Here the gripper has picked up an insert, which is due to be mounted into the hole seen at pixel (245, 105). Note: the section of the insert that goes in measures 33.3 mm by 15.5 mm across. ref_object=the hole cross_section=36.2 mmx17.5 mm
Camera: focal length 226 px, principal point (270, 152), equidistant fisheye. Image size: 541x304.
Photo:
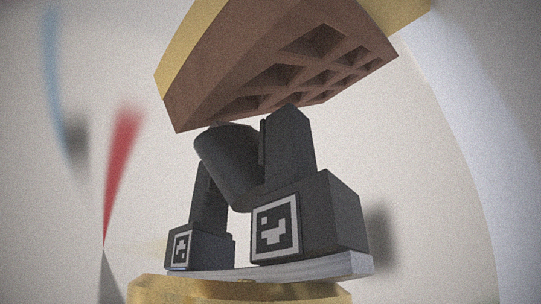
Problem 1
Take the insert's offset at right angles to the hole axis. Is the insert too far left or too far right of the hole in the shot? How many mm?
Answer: Left, 16.3 mm

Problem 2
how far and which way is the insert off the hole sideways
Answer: 16.3 mm left

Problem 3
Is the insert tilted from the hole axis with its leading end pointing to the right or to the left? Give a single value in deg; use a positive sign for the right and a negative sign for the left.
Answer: -10

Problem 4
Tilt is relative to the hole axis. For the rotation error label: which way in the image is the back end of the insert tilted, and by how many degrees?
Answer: Right, 10°

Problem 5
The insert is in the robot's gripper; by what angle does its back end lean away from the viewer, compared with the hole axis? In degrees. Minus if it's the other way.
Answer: -28

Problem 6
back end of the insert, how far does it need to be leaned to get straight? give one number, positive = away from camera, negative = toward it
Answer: +28°

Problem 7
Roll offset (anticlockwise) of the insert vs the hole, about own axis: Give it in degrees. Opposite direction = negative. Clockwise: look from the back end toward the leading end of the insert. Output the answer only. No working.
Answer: -8

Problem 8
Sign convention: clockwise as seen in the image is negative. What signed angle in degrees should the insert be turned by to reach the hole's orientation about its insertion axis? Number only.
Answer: 8

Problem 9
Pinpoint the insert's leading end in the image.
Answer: (220, 126)

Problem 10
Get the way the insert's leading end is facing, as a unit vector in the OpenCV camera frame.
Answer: [-0.57, -0.65, 0.50]

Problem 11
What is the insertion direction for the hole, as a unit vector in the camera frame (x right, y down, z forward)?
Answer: [-0.45, -0.89, 0.06]

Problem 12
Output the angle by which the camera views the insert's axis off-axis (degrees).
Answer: 47 deg

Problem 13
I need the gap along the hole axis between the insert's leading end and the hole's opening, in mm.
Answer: 3.1 mm

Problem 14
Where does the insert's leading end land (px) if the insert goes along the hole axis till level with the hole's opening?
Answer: (218, 121)

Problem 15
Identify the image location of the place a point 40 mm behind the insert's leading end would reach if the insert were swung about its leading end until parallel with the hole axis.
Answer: (254, 197)
